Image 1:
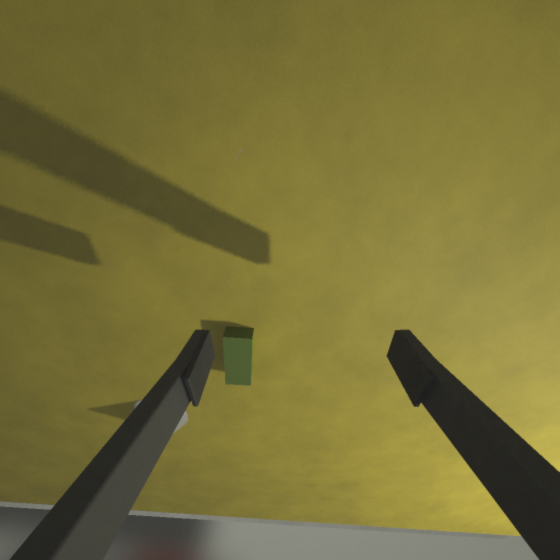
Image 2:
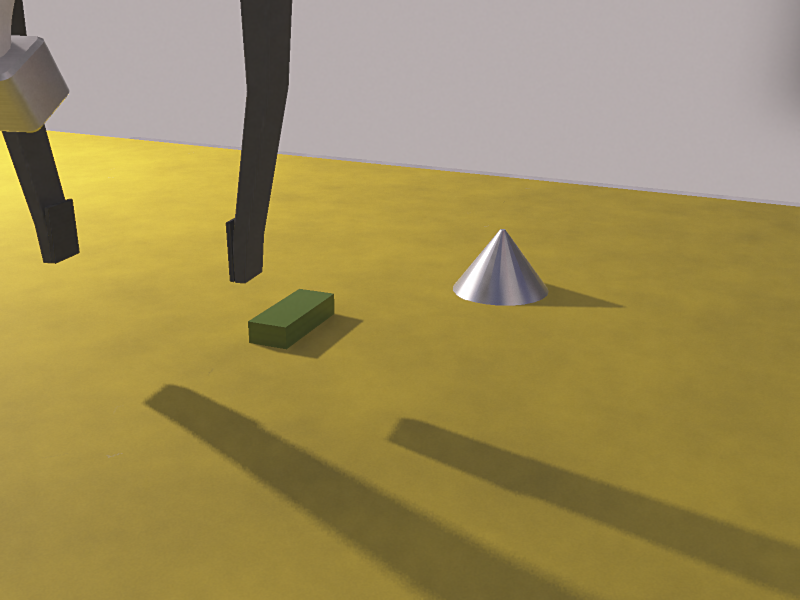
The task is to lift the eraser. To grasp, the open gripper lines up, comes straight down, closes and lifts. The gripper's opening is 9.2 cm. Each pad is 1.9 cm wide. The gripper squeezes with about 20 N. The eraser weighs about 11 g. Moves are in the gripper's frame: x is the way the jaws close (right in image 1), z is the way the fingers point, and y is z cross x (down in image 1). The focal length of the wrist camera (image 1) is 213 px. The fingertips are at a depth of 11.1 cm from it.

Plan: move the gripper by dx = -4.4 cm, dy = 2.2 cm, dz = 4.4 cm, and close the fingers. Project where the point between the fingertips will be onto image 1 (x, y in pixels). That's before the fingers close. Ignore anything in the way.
(237, 320)

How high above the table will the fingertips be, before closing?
0.4 cm

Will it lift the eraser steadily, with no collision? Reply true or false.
false
